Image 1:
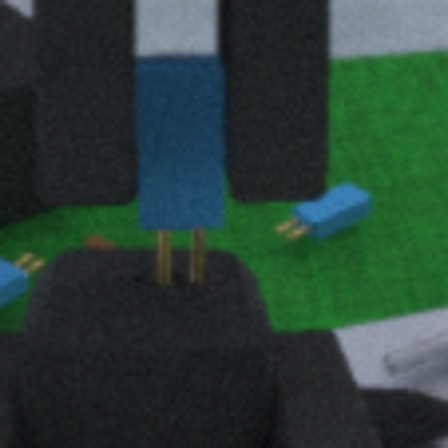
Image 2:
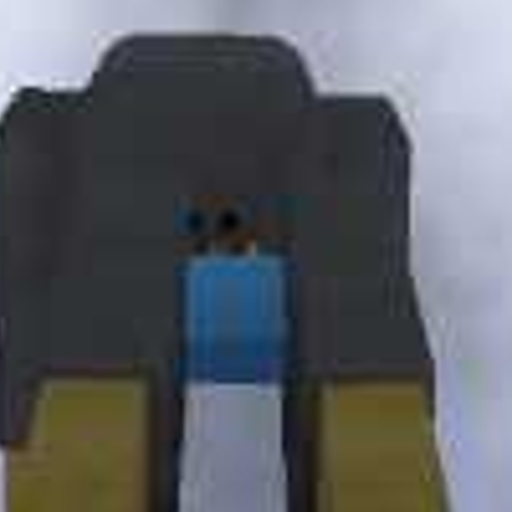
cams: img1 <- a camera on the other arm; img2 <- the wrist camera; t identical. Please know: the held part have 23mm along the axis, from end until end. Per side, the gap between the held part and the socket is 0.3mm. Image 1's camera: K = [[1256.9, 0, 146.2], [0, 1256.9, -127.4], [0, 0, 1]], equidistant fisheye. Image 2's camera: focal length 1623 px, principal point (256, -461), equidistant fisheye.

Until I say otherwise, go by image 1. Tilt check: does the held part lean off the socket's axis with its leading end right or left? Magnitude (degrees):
Right, 1°
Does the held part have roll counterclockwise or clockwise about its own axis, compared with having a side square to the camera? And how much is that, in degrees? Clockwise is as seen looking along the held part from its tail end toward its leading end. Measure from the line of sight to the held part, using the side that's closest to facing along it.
Unclear from this view: somewhere between 11° clockwise and 26° counterclockwise. I'd look again from closer, or from another side.
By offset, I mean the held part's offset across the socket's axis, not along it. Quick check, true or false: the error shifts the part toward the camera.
True
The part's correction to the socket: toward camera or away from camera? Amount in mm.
Away from camera, 2.4 mm.
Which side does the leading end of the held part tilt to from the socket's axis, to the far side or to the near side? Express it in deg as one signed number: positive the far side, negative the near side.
9
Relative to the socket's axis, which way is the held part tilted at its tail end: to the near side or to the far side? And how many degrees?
Near side, 9°
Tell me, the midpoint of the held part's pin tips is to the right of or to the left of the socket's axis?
Right
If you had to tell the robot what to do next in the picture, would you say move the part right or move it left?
I'd say move it left.
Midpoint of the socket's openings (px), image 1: (156, 277)
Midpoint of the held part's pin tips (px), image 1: (181, 281)
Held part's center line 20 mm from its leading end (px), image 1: (180, 86)
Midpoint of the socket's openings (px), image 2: (208, 222)
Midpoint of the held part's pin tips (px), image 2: (235, 249)
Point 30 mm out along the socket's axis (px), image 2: (206, 317)
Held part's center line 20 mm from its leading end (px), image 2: (234, 346)
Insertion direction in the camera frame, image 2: [-0.02, 0.18, 0.98]
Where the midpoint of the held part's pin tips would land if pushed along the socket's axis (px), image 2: (235, 248)
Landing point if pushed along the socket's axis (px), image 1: (181, 284)
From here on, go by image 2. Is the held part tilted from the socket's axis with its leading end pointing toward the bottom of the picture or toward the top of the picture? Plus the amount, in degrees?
Up, 9°
